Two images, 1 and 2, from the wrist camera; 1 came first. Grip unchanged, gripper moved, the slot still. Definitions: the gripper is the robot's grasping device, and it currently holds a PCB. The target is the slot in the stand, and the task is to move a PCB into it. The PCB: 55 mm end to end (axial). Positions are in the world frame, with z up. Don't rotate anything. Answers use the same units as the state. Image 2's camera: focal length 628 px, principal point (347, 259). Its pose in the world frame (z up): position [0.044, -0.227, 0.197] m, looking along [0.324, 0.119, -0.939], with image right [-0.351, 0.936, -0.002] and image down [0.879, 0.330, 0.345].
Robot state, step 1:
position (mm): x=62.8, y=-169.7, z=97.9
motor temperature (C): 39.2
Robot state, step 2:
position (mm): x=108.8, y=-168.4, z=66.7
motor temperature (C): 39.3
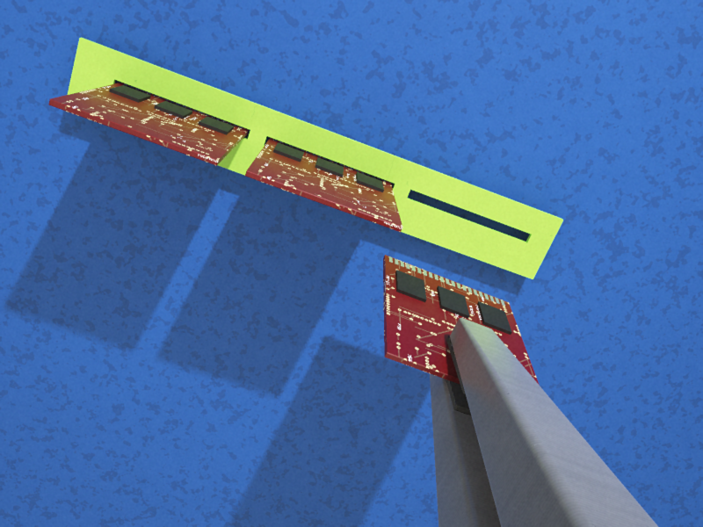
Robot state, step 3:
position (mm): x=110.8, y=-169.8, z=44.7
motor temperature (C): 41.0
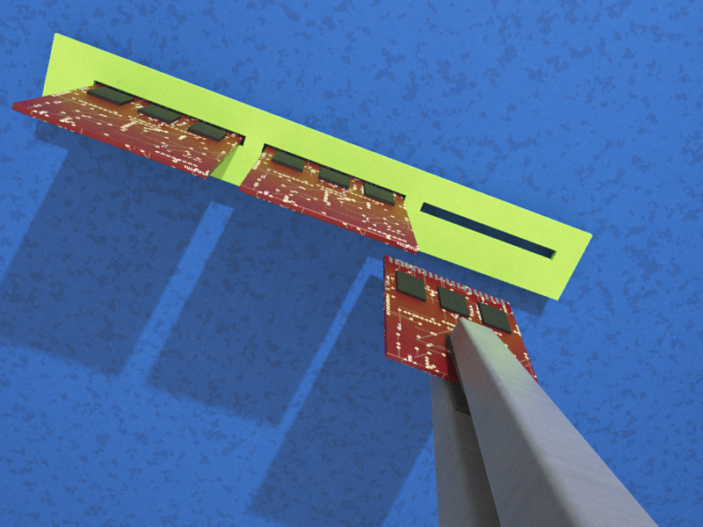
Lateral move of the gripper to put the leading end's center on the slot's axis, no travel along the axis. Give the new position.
x=90.8, y=-163.9, z=44.7
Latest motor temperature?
41.0 C
